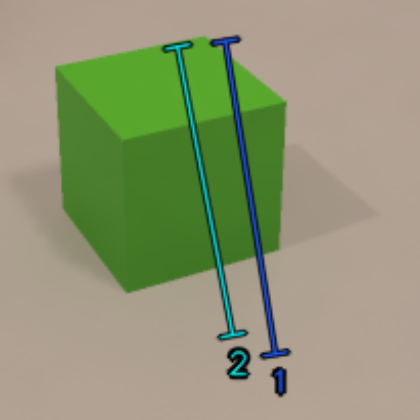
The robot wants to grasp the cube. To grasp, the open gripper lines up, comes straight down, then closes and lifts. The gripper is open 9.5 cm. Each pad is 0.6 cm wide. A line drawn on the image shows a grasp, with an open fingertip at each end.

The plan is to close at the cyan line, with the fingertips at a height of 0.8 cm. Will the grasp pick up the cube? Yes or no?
Yes
